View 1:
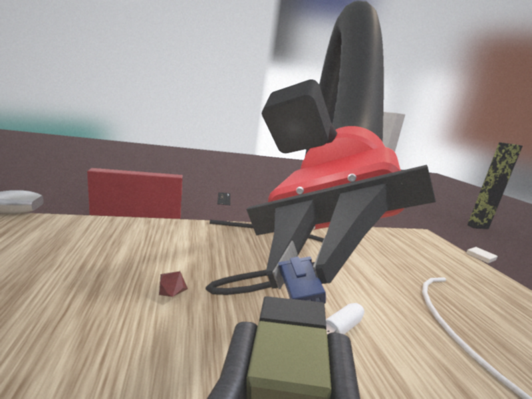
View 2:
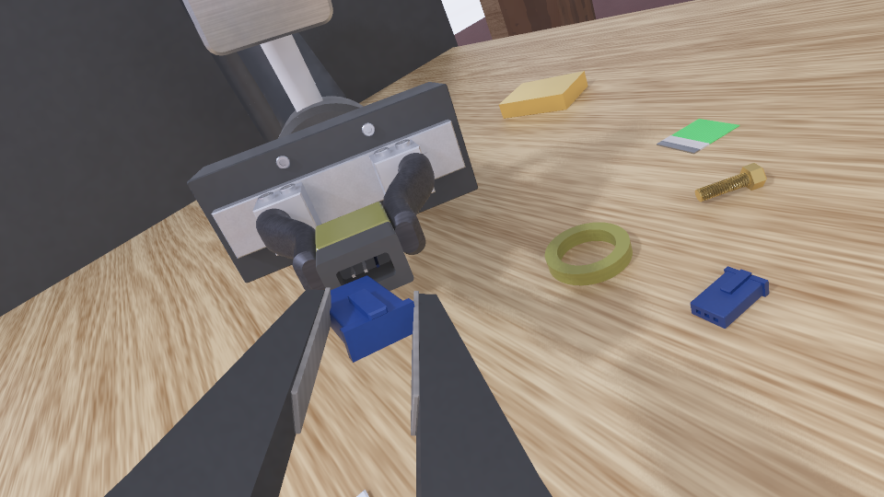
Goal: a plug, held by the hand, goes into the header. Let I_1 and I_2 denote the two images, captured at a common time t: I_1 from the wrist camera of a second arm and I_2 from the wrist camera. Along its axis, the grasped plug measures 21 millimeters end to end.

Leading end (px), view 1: (309, 301)
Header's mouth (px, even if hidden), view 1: (292, 315)
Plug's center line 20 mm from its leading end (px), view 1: (295, 266)
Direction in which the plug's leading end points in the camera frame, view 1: [0.16, 0.39, -0.91]
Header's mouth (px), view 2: (366, 273)
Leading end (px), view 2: (345, 296)
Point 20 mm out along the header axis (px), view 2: (377, 316)
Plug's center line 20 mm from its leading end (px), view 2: (381, 329)
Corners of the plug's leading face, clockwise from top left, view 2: (315, 295), (368, 274), (374, 296), (322, 319)
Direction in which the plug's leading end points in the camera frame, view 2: [-0.49, -0.20, 0.85]
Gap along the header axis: 7 mm
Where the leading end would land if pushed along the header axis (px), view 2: (343, 282)
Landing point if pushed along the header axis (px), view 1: (309, 316)

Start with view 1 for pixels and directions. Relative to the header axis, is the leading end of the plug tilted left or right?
Right

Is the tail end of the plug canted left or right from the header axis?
Left

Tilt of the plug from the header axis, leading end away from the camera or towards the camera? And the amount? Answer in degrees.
Away, 2 degrees

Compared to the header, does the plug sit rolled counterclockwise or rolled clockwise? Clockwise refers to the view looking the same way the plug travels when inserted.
Clockwise

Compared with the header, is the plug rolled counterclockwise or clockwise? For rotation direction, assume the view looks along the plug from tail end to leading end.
Clockwise

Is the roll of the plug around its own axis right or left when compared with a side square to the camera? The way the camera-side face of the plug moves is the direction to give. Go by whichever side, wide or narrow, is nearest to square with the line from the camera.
Right

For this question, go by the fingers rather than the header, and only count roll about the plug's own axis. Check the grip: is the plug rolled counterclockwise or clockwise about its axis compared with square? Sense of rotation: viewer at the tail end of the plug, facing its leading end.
Counterclockwise
